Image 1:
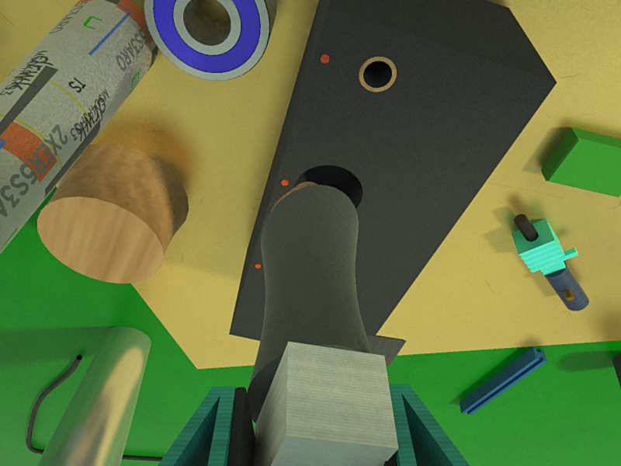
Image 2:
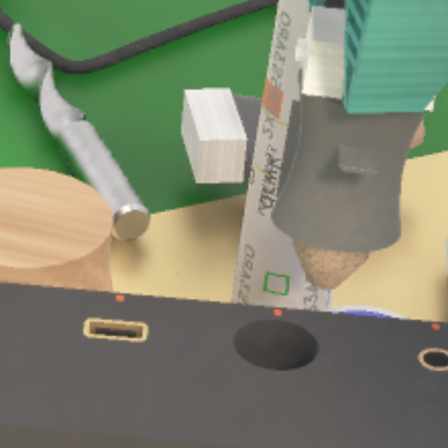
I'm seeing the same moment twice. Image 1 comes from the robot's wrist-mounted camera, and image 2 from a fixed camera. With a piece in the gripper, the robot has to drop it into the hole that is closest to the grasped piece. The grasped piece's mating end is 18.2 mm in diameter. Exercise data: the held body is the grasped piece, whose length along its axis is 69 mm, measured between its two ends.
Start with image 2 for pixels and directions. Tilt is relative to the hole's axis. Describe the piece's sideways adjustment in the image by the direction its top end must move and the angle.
Left, 4°
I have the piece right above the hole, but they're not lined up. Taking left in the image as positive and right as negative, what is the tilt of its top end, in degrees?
-4°
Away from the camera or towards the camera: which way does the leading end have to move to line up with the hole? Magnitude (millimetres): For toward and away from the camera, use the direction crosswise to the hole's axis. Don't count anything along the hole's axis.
8.3 mm towards
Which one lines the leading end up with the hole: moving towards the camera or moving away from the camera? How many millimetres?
8.3 mm towards
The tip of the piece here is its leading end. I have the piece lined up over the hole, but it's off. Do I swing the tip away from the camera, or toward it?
Toward the camera.
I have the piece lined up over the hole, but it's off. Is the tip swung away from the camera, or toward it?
Away from the camera.
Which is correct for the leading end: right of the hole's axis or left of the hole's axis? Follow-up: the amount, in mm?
9.3 mm right
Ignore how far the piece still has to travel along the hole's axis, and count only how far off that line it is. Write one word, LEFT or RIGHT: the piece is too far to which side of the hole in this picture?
RIGHT
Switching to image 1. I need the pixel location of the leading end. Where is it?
[308, 193]
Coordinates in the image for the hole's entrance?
[327, 193]
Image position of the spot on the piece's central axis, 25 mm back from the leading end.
[309, 264]
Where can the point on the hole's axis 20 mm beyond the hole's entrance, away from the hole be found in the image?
[325, 242]
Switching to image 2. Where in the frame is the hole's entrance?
[276, 344]
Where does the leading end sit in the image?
[323, 280]
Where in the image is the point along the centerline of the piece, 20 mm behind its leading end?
[338, 212]
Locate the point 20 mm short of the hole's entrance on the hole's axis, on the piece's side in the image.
[284, 275]
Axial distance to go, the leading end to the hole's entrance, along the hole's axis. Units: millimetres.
14.3 mm
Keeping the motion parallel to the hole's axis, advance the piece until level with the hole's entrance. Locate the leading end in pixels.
[317, 329]
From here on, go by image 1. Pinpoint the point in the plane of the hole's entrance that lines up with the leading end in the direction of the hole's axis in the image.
[311, 160]
